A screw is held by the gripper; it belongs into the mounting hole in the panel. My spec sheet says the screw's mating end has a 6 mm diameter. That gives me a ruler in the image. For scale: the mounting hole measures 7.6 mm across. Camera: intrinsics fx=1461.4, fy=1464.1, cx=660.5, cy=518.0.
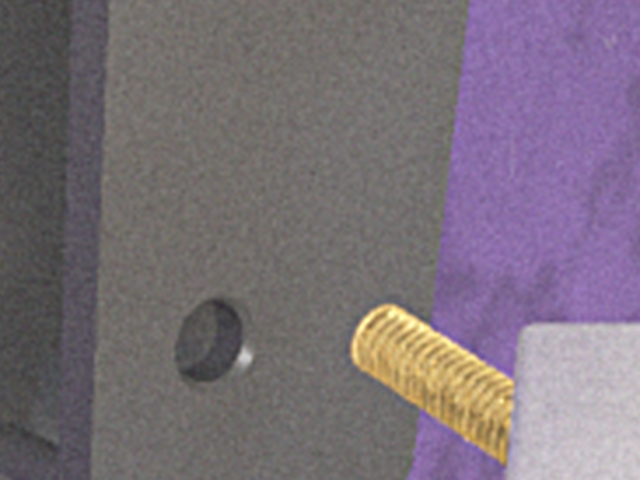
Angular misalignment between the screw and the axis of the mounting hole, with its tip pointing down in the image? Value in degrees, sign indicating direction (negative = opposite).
-10.0

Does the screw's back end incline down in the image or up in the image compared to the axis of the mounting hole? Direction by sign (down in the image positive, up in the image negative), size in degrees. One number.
10.0

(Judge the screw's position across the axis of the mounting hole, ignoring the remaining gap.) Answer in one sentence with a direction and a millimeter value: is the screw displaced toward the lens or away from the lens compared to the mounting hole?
It is displaced 3 mm toward the lens.

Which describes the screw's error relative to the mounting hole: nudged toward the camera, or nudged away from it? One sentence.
It's nudged toward the camera.
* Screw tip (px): (376, 335)
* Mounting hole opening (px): (216, 345)
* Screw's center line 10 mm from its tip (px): (463, 393)
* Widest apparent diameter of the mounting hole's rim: 83 px
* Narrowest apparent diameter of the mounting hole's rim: 64 px
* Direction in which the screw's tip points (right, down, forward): [-0.76, -0.50, 0.40]
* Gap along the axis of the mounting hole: 20 mm
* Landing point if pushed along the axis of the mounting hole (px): (213, 273)
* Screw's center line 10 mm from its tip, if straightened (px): (468, 370)
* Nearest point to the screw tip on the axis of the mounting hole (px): (376, 411)
